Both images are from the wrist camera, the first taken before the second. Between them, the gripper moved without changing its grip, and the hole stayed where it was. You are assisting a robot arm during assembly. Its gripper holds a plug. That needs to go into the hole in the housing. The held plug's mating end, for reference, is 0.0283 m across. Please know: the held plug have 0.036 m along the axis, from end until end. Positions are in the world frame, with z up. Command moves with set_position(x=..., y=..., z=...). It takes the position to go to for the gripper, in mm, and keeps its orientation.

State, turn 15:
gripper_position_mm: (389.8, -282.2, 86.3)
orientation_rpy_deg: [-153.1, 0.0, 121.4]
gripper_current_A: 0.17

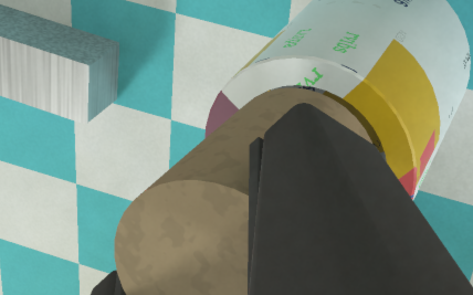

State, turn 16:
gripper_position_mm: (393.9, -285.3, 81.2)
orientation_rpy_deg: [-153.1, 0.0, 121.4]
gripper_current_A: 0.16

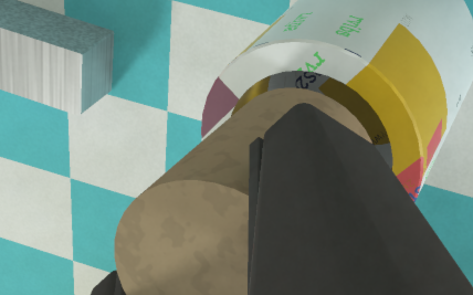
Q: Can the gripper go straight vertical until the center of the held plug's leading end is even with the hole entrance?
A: set_position(x=393.9, y=-285.3, z=77.6)

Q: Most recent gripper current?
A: 0.16 A

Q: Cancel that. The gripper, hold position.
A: set_position(x=393.9, y=-285.3, z=81.2)

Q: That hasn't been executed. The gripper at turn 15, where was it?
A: (389.8, -282.2, 86.3)
